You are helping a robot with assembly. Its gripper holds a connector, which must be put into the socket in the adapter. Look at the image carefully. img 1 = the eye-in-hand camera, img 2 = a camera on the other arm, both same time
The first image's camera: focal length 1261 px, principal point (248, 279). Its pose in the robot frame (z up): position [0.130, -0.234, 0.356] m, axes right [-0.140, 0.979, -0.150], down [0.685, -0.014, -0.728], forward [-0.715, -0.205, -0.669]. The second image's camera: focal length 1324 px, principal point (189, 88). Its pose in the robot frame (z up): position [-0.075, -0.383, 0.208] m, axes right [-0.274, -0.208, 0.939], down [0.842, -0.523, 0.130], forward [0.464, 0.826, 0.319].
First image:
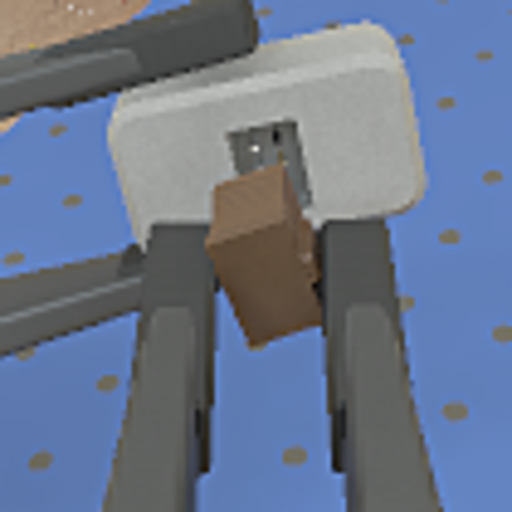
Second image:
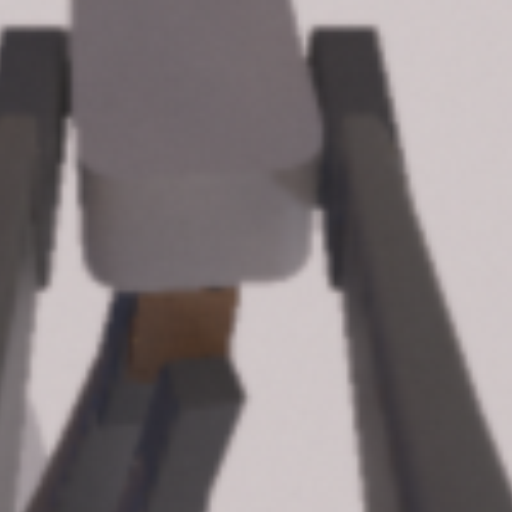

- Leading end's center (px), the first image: (266, 216)
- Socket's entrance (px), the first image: (270, 170)
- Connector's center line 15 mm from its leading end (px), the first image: (266, 279)
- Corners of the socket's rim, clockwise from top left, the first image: (226, 132), (295, 118), (314, 207), (247, 220)
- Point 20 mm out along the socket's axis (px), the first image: (272, 227)
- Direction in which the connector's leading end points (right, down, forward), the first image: [0.01, -0.50, 0.87]
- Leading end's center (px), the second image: (191, 274)
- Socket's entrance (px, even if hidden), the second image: (175, 152)
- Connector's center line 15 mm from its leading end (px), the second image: (180, 351)
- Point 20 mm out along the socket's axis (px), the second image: (174, 269)
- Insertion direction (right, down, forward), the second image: [0.01, -0.74, -0.67]
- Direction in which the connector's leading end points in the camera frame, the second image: [0.09, -0.75, -0.65]
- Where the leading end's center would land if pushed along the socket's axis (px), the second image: (193, 153)
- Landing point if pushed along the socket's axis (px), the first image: (265, 157)
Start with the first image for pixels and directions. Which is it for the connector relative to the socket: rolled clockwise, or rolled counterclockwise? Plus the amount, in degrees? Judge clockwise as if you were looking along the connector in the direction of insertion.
Counterclockwise, 8.3°
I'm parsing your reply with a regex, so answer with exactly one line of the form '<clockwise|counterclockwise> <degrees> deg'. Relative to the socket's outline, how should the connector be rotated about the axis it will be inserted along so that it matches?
clockwise 8.3 deg
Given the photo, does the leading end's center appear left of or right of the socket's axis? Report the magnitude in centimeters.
Left, 0.07 cm
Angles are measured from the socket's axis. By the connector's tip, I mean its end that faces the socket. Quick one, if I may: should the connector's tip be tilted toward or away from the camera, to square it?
Away
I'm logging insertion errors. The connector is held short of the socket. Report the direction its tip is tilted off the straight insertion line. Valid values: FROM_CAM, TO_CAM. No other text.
TO_CAM
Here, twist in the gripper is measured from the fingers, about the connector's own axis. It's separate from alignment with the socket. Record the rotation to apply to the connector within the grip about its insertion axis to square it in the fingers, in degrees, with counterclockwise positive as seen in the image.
-19.9°
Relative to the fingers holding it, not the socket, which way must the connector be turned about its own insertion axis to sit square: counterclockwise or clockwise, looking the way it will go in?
Clockwise
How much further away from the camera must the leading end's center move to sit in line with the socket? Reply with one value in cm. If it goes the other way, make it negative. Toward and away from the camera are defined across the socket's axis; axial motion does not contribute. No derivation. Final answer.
0.18
